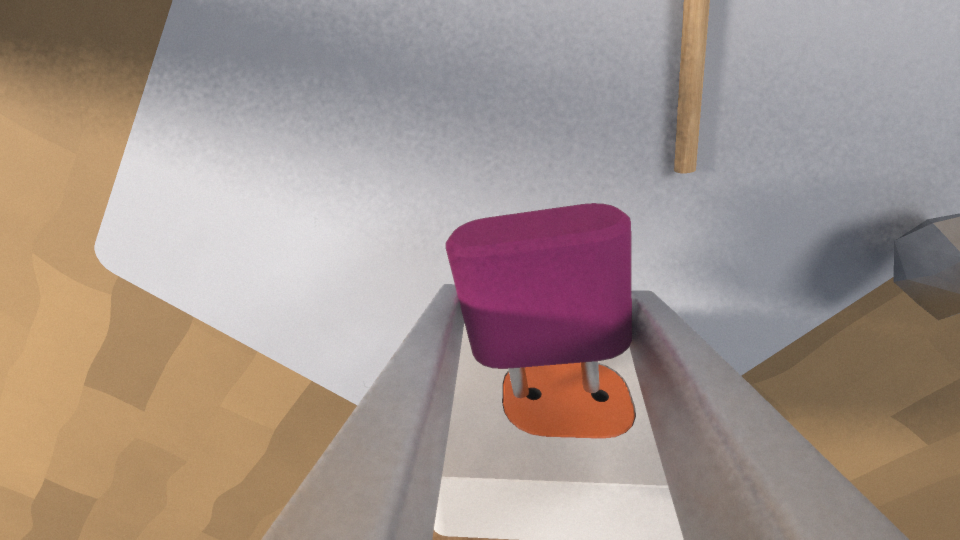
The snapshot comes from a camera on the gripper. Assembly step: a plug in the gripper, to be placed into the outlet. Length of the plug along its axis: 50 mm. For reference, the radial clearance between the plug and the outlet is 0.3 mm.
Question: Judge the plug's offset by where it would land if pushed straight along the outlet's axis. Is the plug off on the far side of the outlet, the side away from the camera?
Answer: No
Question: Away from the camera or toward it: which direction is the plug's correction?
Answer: Away from the camera.
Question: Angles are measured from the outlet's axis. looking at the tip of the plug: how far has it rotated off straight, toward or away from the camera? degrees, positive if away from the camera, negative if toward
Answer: +2.5°
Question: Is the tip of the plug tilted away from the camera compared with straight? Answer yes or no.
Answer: yes
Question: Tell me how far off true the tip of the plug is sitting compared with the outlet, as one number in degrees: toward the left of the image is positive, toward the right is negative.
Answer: -8.8°
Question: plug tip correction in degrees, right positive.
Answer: -8.8
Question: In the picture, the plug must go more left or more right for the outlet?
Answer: More right
